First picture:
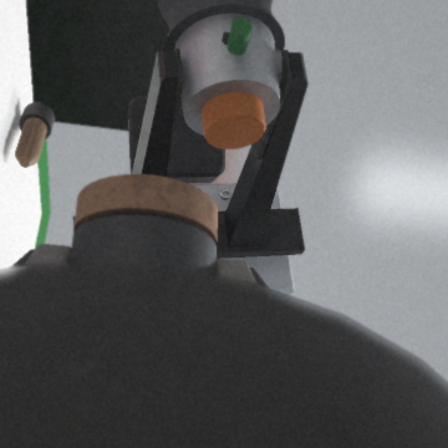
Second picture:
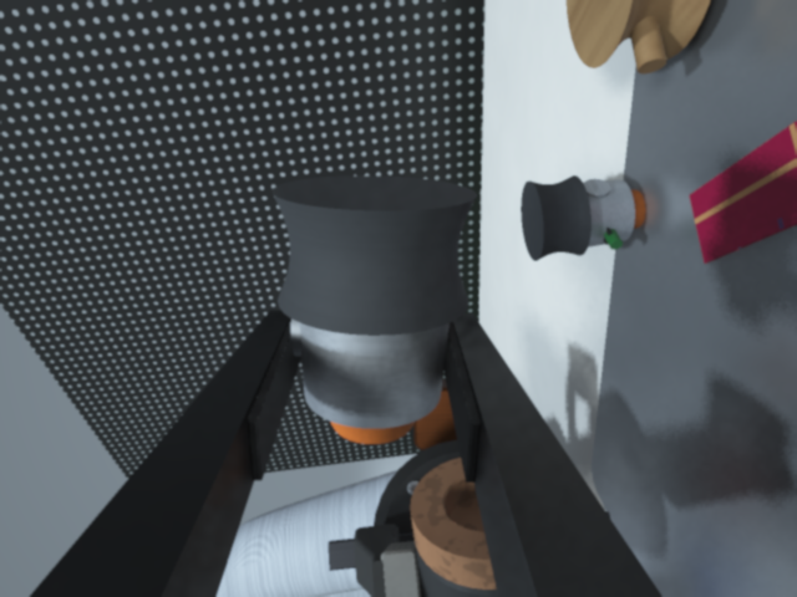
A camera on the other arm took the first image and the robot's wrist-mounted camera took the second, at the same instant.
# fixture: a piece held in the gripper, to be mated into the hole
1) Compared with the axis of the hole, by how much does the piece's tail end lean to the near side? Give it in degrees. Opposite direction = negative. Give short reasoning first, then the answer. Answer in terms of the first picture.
Tip at x=235, y=133
30 mm back along its center line: x=221, y=32
If it were straight, that would be at x=237, y=33
The difference has a component of 0.7 px to the near side
At about 2.85 px/mm, that's 0.7 / 2.85 = 0.2 mm
Its tail end leans asin(0.2 / 30) = 0° that way
Answer: 0
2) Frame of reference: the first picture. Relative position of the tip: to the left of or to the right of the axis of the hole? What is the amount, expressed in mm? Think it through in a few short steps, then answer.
Tip at x=235, y=133, hole at x=148, y=209
Gap along the axis ≈ 25.3 mm
Pushed straight in, it lands at x=232, y=227
Its miss has a component of 84.8 px right
Scale that way ≈ 4.45 px/mm
Offset = 84.8 / 4.45 = 19.1 mm
Answer: 19.1 mm right
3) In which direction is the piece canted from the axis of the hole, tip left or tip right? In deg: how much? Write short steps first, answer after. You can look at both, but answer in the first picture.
Tip at x=235, y=133
30 mm back along its center line: x=221, y=32
If it were straight, that would be at x=237, y=33
The difference has a component of 16.5 px left
At about 3.84 px/mm, that's 16.5 / 3.84 = 4.3 mm
Its tail end leans asin(4.3 / 30) = 8° that way, so its tip points right
Answer: 8° right
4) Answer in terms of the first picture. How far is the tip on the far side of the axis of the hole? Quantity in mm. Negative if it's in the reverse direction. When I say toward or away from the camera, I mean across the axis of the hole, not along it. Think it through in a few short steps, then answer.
The first picture: tip at x=235, y=133, hole at x=148, y=209
The second picture: tip at x=372, y=420, hole at x=484, y=500
Let g be the gap along the axis, d the offset away from the first picture's camera, and s the offset to the right in the first picture
s ≈ 19.1 mm
In the first picture it looks 20.4 mm out along the axis: 0.9 g - 0.44 d + 0.04 s = 20.4
In the second picture it looks 14.3 mm out along the axis: 0.76 g - 0.66 d - 0.02 s = 14.3
Solving: g = 25.0 mm, d = 6.6 mm
Answer: 6.6
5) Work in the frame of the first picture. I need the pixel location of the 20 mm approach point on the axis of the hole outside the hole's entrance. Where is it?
x=154, y=130
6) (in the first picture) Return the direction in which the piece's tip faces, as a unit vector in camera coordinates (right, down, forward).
[0.11, 0.95, -0.29]
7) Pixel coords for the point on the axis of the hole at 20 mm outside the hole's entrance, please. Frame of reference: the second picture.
x=477, y=417
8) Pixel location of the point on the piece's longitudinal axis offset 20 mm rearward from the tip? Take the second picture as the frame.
x=373, y=319
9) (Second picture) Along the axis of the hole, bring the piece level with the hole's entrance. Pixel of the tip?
x=389, y=529
